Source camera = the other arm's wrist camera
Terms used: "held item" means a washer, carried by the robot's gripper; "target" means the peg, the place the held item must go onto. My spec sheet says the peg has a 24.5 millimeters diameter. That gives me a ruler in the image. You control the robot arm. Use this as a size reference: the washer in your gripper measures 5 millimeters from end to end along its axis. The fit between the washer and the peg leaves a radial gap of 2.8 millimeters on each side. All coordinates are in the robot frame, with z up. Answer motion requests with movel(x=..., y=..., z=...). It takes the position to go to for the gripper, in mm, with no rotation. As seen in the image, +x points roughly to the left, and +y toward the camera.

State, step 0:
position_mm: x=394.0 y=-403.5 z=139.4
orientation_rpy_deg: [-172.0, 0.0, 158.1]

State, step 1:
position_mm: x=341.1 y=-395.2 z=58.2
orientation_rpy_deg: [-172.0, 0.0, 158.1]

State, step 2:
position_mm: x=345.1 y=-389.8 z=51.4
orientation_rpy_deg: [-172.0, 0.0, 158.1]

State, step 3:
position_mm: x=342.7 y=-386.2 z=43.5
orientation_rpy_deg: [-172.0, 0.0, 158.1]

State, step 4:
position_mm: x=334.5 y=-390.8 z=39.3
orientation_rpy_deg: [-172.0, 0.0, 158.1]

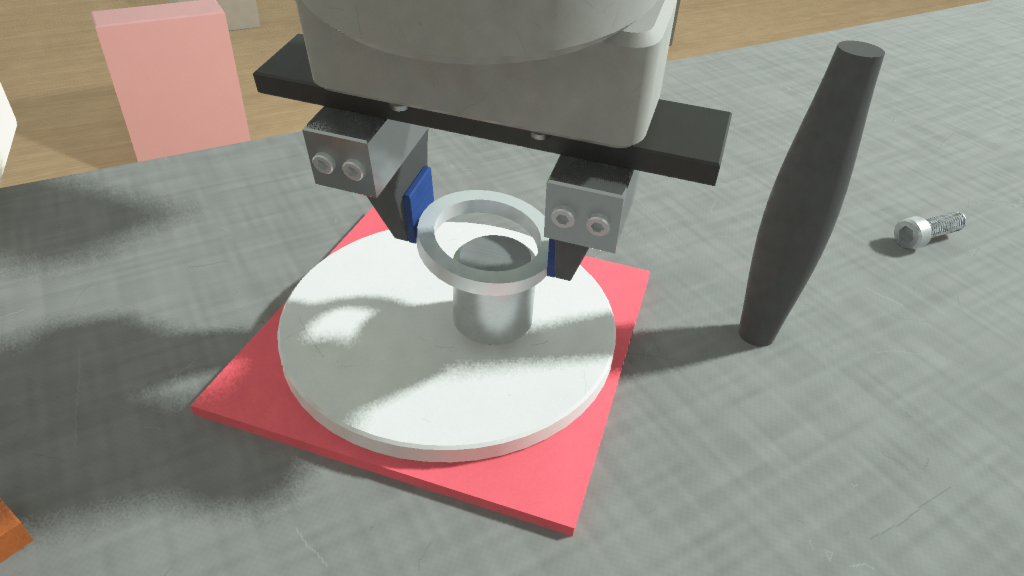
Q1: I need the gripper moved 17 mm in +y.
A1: movel(x=334.5, y=-373.8, z=39.3)
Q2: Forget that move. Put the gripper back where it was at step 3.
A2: movel(x=342.7, y=-386.2, z=43.5)
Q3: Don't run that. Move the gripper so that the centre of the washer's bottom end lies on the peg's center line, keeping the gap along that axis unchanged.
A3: movel(x=331.6, y=-391.1, z=39.3)
